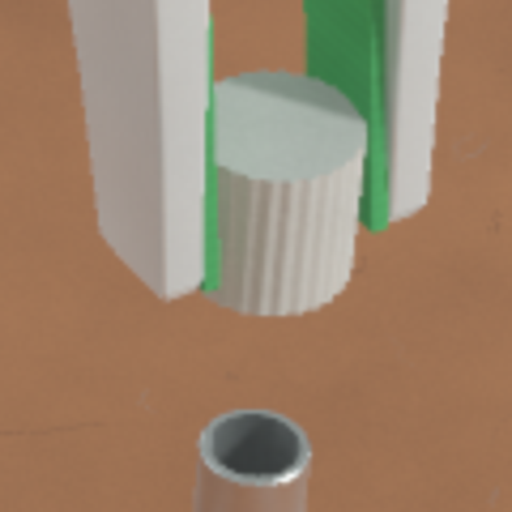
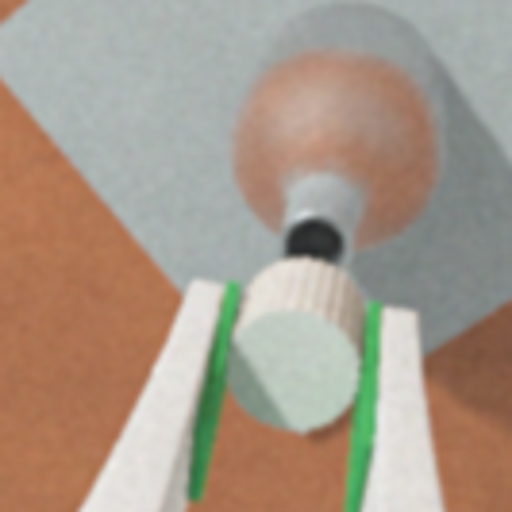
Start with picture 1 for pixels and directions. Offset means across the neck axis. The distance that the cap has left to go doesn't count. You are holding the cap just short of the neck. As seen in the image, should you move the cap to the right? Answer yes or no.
Yes
